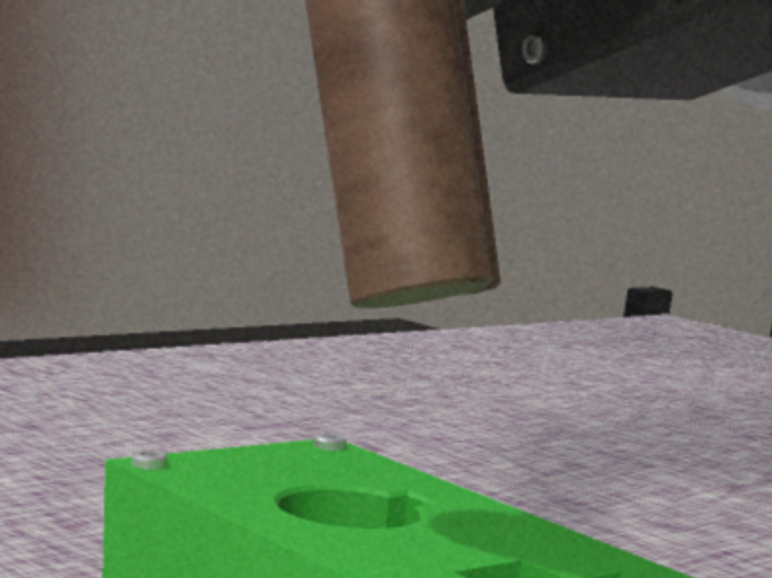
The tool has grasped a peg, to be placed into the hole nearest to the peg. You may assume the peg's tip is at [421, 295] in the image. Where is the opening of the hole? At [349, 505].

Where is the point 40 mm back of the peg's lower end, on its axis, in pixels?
[384, 30]

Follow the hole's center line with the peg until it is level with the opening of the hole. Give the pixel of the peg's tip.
[399, 499]

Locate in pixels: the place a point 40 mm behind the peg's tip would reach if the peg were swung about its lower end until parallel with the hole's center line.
[451, 18]

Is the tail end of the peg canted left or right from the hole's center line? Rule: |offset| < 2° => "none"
Left

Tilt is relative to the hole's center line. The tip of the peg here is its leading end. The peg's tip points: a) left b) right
b

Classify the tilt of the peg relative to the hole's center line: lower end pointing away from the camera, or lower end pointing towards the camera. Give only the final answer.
Towards

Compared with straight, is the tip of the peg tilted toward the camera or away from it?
The tip is tilted 14° toward the camera.

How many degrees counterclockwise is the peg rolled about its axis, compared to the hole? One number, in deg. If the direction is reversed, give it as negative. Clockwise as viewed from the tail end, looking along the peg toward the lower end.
1

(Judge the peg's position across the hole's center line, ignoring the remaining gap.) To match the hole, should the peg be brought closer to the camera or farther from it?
Closer

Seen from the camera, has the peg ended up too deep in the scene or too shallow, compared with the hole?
Too deep

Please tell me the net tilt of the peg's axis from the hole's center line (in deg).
20°
